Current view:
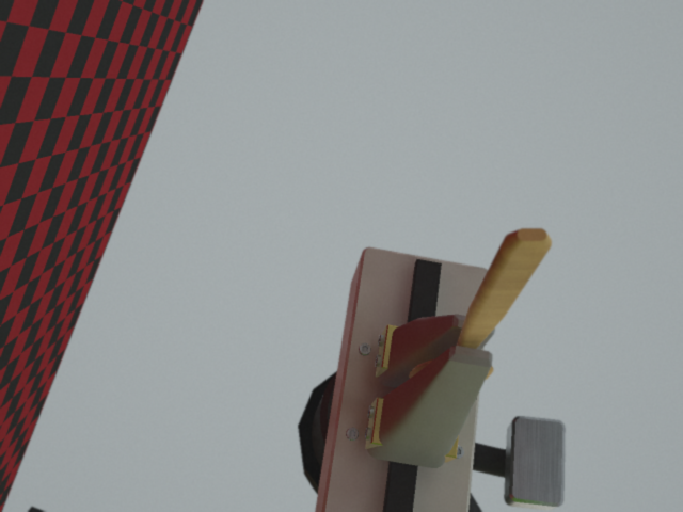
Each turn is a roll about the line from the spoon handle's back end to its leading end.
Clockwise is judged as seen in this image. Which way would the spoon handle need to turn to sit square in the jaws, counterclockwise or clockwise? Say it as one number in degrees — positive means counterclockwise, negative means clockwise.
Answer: -9
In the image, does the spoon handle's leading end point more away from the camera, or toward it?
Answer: toward
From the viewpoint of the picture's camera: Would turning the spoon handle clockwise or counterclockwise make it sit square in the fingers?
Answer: clockwise
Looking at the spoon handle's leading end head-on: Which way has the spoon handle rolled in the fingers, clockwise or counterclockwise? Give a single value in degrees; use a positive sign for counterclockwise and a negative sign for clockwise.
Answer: +9
